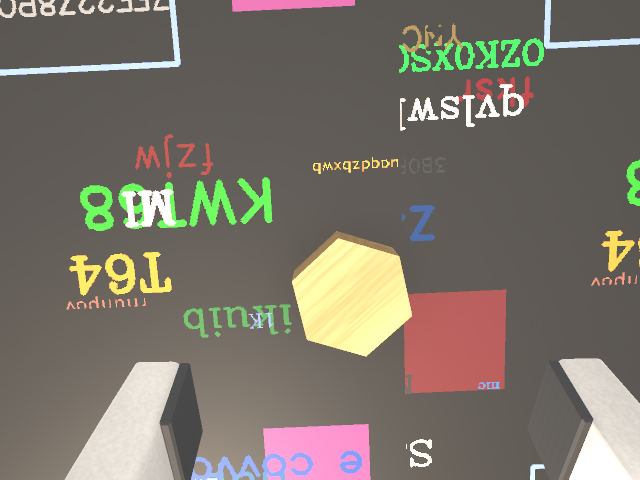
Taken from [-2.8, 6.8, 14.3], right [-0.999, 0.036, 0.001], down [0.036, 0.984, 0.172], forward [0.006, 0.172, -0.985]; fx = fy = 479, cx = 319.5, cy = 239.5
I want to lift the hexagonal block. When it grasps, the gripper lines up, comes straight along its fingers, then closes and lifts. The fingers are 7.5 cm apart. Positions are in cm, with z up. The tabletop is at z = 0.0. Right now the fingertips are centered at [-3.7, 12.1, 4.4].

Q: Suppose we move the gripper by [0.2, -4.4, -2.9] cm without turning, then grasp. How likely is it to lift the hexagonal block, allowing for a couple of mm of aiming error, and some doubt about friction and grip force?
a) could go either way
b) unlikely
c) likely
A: b
